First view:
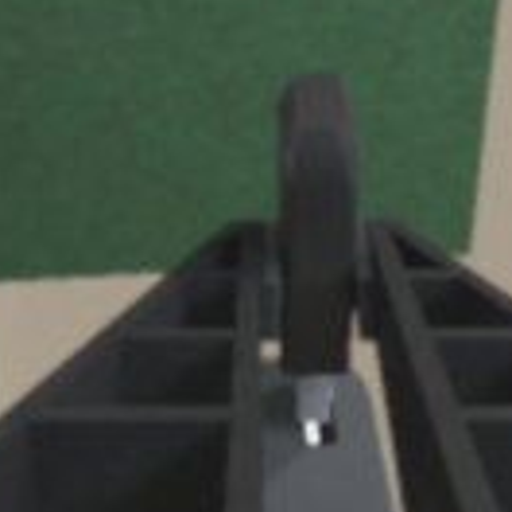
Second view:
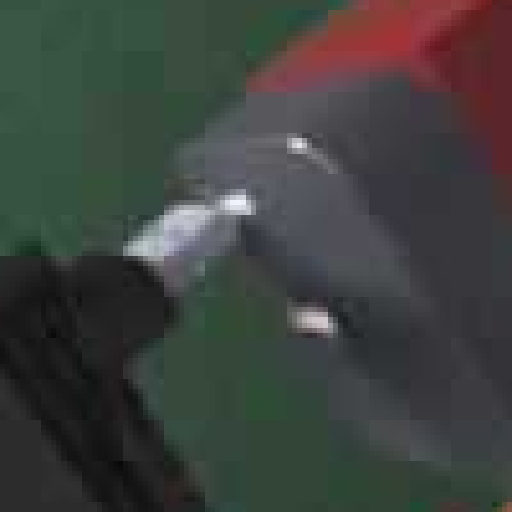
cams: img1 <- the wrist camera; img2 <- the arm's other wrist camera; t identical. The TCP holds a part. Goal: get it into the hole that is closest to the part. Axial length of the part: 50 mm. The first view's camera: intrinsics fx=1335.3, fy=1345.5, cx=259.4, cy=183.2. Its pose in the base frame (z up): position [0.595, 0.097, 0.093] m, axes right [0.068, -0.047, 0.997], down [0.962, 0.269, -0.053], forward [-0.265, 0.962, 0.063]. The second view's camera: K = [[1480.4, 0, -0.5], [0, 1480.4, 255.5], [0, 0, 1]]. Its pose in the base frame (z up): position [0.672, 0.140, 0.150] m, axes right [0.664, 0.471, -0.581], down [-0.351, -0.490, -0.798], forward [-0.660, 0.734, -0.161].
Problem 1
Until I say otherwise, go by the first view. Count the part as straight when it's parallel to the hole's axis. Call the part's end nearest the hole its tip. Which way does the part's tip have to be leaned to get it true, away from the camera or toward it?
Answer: Toward
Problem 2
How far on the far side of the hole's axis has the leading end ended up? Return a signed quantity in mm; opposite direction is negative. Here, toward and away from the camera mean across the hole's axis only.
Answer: 2
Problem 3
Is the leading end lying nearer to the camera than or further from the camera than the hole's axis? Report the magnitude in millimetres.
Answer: 2 mm further
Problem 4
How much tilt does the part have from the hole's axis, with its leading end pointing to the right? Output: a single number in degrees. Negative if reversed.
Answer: 0
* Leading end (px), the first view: (312, 390)
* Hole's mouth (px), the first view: (316, 411)
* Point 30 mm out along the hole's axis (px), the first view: (320, 243)
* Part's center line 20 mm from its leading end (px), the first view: (314, 286)
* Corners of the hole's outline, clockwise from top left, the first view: (294, 381), (327, 379), (339, 444), (303, 446)
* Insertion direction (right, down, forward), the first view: [0.00, 0.80, 0.60]
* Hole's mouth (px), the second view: (229, 205)
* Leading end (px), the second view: (211, 219)
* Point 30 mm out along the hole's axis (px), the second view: (33, 361)
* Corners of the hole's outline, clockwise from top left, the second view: (199, 190), (238, 188), (262, 222), (221, 222)
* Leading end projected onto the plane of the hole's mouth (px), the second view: (225, 208)
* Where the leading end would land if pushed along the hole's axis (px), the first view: (311, 401)
